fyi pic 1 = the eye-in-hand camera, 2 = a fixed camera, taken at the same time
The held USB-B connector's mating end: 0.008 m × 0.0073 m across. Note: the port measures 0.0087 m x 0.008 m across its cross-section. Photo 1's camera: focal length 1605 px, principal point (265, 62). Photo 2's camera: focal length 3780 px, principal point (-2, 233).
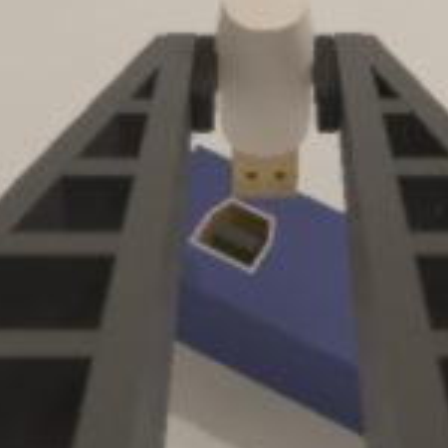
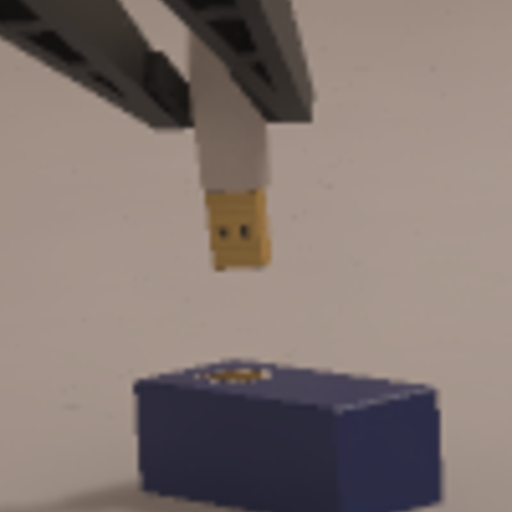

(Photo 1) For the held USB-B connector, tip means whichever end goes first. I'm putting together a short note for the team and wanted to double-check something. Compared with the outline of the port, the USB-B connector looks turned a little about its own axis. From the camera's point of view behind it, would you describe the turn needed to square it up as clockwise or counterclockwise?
Clockwise

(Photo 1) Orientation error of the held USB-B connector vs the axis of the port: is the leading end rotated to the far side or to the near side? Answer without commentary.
far side

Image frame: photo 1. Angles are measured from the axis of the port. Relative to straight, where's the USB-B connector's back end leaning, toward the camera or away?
It's leaning toward the camera.

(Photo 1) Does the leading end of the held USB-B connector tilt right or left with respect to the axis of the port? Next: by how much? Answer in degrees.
right, 2°

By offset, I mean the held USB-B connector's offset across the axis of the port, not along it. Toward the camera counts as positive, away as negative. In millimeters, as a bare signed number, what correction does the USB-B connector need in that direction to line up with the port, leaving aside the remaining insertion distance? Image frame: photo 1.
-1.9

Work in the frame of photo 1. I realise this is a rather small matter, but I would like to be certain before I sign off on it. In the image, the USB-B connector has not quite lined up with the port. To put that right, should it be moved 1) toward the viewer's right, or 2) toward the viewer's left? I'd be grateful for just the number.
2
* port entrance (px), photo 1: (236, 232)
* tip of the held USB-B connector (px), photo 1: (265, 173)
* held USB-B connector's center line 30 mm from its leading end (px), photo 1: (265, 37)
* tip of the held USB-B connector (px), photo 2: (246, 264)
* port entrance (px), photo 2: (237, 376)
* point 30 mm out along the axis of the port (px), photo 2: (225, 181)
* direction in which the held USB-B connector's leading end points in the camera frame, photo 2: [0.12, 0.98, 0.17]
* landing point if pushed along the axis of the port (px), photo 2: (253, 378)
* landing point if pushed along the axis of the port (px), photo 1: (260, 245)

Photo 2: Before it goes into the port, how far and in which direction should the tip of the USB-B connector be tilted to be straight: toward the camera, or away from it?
2° toward the camera

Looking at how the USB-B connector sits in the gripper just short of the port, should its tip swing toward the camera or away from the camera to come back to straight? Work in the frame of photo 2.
Its tip should swing 2° toward the camera.
